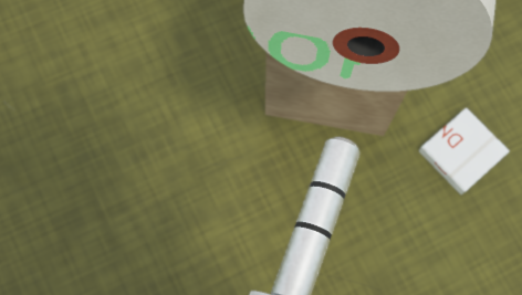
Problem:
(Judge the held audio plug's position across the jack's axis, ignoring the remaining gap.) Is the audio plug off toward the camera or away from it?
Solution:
toward
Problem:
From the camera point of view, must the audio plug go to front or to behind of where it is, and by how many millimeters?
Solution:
To behind, 2.8 mm
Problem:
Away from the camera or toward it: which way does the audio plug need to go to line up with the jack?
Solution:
away
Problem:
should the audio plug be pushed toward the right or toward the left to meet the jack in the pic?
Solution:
toward the right
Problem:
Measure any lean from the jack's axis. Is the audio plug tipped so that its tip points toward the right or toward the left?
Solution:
Its tip points toward the right.
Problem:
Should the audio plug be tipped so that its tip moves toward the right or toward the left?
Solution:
Its tip should move toward the left.
